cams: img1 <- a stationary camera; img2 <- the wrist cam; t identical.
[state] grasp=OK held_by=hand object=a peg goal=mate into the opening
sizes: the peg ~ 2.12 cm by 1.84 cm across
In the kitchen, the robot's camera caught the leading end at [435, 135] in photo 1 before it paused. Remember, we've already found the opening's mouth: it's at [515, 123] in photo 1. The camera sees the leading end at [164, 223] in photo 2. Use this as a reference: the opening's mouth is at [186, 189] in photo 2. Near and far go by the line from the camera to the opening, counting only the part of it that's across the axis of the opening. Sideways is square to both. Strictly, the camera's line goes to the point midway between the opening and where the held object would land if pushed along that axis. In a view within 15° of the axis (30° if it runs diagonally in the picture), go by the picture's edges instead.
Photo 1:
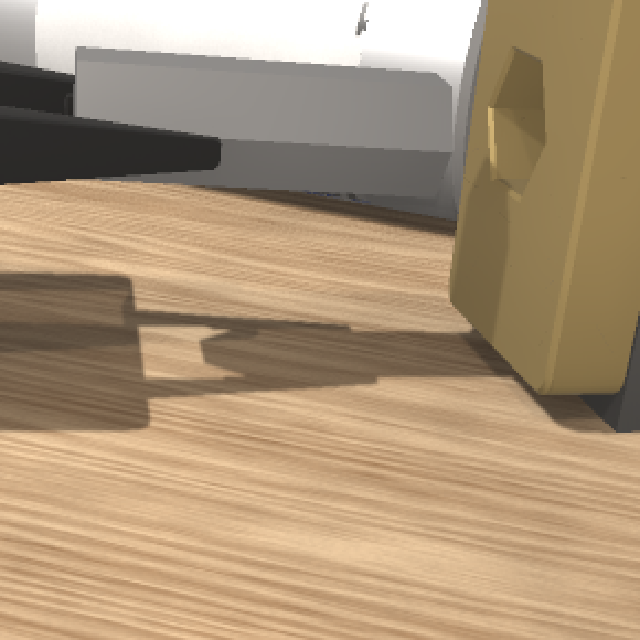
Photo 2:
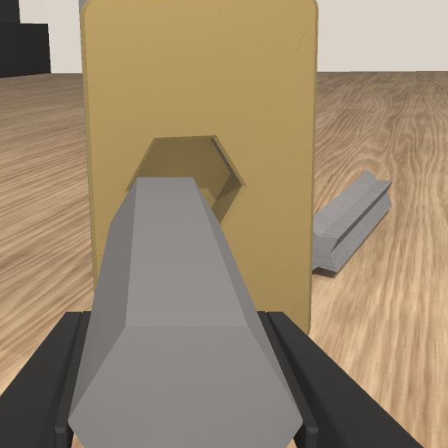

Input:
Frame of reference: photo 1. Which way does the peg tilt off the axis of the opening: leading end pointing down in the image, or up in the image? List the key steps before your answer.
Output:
Leading end at [435, 135]
50 mm back along its center line: [139, 116]
If it were straight, that would be at [141, 126]
The difference has a component of 9.9 px up in the image
At about 6.5 px/mm, that's 9.9 / 6.5 = 1.5 mm
Its back end leans asin(1.5 / 50) = 2° that way, so its leading end points down in the image
=> down
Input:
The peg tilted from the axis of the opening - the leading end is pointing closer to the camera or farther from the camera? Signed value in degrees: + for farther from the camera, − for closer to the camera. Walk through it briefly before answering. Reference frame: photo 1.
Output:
If it were straight, the peg would be seen about 70° from end-on
It's seen about 73° from end-on
Its back end leans 73 - 70 = 3° farther from the camera, so its leading end points closer to the camera
=> -3
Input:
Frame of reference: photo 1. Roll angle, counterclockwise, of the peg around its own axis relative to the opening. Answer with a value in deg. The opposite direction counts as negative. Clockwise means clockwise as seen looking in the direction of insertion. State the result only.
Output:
-2
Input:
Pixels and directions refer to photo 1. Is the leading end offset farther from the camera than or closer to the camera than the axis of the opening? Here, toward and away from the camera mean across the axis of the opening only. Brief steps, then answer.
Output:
Photo 1: leading end at [435, 135], opening at [515, 123]
Photo 2: leading end at [164, 223], opening at [186, 189]
Let g be the gap along the axis, d the offset away from photo 1's camera, and s the offset downward in photo 1
s ≈ 2.2 mm
In photo 1 it looks 13.3 mm out along the axis: 0.92 g + 0.39 d = 13.3
In photo 2 it looks -6.7 mm across the axis (right is positive): -0.98 d - 0.22 s = -6.7
Solving: g = 11.8 mm, d = 6.3 mm
=> farther
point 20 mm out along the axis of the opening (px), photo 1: [401, 120]
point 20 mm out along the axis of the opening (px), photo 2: [200, 217]
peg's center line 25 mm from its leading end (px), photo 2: [169, 272]
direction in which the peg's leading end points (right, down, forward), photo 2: [0.00, -0.17, 0.99]
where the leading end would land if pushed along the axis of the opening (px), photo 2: [159, 206]
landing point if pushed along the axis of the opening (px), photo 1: [499, 137]
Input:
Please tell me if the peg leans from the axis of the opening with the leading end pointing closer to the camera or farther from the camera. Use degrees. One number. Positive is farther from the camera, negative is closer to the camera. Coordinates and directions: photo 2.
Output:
+2
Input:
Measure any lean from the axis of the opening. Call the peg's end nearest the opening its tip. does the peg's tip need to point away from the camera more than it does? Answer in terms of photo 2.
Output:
no
